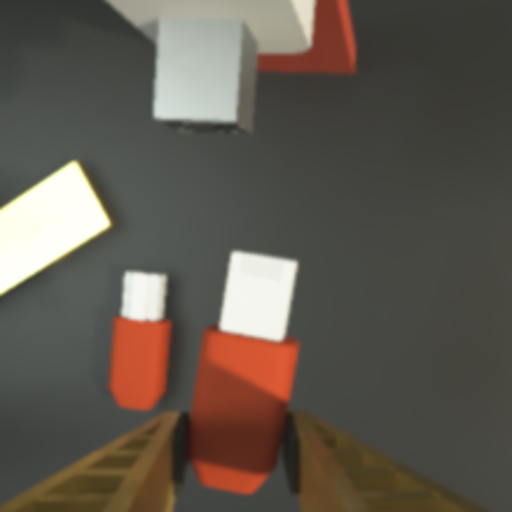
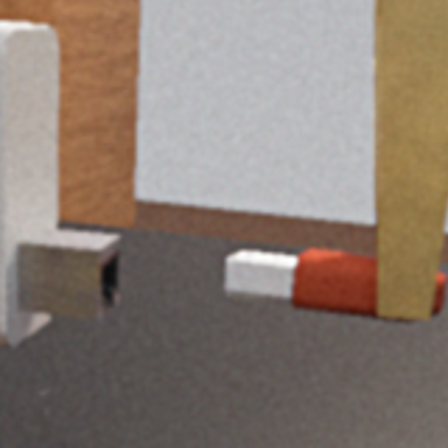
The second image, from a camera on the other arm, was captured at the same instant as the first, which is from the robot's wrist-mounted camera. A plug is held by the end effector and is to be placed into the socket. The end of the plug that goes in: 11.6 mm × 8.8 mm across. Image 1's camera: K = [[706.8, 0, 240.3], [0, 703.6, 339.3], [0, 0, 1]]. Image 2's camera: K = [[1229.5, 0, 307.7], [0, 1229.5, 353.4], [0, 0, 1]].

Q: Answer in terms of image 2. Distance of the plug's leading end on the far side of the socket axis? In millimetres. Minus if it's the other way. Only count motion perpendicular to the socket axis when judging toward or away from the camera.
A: 13.1

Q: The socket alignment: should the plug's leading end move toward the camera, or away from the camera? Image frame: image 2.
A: toward

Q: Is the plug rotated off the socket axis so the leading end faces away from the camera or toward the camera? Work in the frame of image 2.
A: away

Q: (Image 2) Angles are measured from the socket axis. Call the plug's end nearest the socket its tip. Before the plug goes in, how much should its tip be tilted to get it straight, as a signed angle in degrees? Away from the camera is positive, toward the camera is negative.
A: -5°

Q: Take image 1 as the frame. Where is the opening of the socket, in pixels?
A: (204, 126)

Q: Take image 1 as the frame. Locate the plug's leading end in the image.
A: (265, 256)

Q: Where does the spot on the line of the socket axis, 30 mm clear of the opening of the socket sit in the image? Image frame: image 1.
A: (194, 284)

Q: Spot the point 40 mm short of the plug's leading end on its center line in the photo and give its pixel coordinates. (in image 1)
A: (231, 457)

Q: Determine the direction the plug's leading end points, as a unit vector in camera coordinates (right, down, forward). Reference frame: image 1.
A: [0.16, -0.97, -0.16]

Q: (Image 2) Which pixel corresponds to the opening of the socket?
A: (109, 277)

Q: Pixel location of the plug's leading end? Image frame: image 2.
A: (233, 270)

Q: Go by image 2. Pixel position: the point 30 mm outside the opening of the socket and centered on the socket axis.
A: (251, 290)

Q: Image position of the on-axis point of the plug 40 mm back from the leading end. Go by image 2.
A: (416, 292)

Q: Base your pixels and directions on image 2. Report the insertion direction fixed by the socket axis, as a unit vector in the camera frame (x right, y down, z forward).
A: [-0.99, -0.10, 0.11]

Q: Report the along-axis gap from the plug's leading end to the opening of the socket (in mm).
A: 23.5 mm

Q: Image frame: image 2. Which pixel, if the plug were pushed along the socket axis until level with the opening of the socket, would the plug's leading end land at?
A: (127, 259)

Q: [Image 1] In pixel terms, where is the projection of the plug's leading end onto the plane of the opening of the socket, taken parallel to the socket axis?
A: (275, 128)
